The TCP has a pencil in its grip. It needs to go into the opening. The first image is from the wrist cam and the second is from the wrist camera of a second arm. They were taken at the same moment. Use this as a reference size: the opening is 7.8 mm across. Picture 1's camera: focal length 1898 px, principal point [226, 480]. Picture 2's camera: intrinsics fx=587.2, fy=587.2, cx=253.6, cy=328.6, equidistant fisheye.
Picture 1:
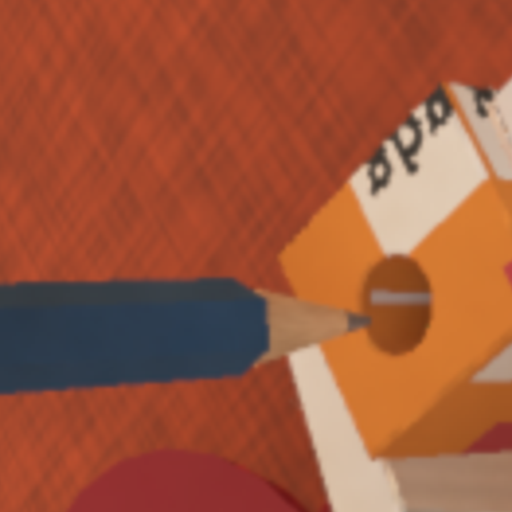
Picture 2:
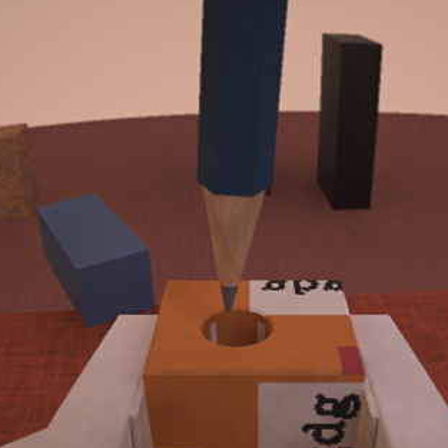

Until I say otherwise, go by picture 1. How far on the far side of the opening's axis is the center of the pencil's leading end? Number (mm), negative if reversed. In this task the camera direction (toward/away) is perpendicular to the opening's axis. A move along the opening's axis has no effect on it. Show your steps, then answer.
Picture 1: leading end at [368, 320], opening at [393, 304]
Picture 2: leading end at [228, 310], opening at [236, 325]
Let g be the gap along the axis, d the offset away from picture 1's camera, and s the offset downward in picture 1
s ≈ 1.2 mm
In picture 1 it looks 1.9 mm out along the axis: 0.7 g + 0.71 d = 1.9
In picture 2 it looks -0.9 mm across the axis (right is positive): -0.8 d - 0.6 s = -0.9
Solving: g = 2.5 mm, d = 0.2 mm
Final answer: +0.2
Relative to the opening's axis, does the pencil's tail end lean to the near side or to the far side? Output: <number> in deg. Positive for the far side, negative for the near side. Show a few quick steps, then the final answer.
If it were straight, the pencil would be seen about 45° from end-on
It's seen about 40° from end-on
Its tail end leans 45 - 40 = 5° to the near side, so its leading end points to the far side
Final answer: -5
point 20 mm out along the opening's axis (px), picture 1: [192, 302]
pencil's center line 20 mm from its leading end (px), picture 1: [182, 329]
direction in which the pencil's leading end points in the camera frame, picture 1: [0.69, -0.09, 0.72]
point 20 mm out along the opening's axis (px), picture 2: [234, 145]
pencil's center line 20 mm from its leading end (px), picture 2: [237, 127]
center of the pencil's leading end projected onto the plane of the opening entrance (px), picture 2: [228, 330]
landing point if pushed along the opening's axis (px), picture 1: [391, 321]
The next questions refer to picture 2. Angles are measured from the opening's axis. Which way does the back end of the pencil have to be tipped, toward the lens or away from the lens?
Away from the lens
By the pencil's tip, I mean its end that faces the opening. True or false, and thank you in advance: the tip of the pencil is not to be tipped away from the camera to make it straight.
True
